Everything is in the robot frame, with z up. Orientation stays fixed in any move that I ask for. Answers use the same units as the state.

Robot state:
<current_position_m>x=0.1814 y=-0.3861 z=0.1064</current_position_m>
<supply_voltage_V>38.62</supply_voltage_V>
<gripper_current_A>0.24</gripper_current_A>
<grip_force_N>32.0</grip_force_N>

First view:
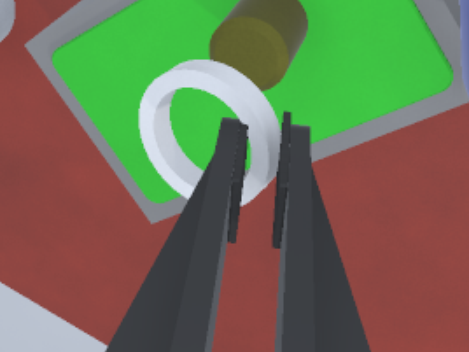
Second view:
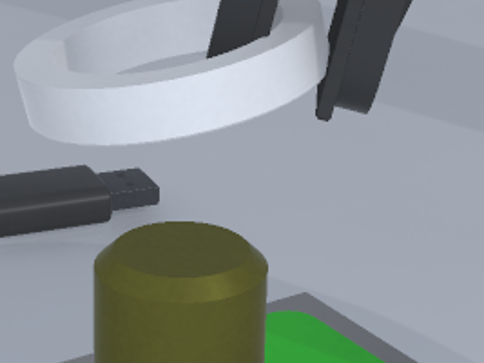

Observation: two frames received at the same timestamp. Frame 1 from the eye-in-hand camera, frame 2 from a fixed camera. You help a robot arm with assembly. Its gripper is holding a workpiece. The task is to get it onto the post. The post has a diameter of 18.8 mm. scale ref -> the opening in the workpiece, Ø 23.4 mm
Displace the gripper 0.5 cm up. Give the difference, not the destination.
x=0.0000 y=0.0000 z=0.0050
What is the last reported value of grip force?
32.0 N
